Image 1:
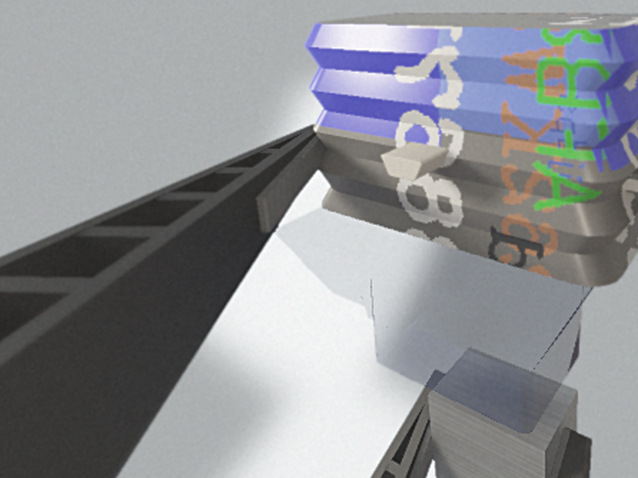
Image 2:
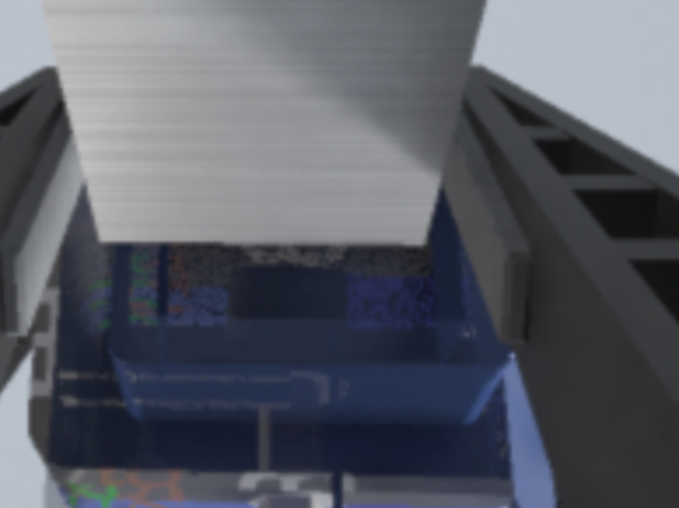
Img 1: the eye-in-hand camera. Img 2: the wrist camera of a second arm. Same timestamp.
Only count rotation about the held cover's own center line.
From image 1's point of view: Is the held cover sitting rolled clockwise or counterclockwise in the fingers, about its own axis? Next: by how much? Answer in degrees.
30° clockwise

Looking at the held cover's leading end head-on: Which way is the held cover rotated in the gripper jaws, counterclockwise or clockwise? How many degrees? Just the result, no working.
30° counterclockwise

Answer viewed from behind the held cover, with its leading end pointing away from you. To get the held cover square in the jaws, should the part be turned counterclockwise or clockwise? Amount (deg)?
30° counterclockwise

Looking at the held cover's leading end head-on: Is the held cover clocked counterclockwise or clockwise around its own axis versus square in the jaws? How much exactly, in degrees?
30° counterclockwise
